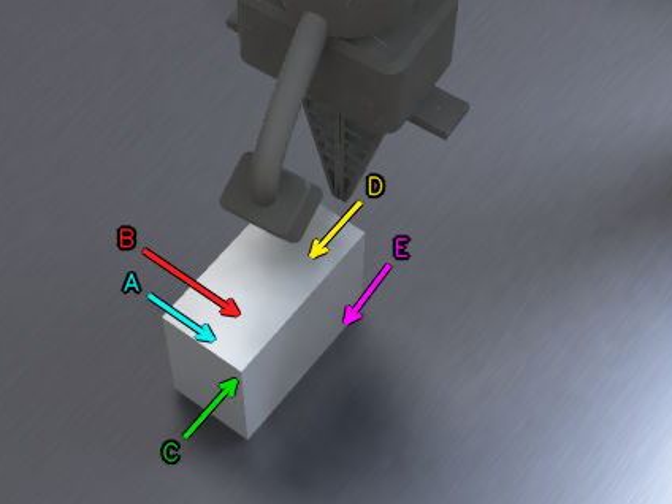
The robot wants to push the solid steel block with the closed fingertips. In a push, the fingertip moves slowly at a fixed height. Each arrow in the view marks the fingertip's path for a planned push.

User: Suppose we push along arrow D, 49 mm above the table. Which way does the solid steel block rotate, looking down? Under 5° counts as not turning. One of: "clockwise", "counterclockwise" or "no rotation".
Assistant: no rotation
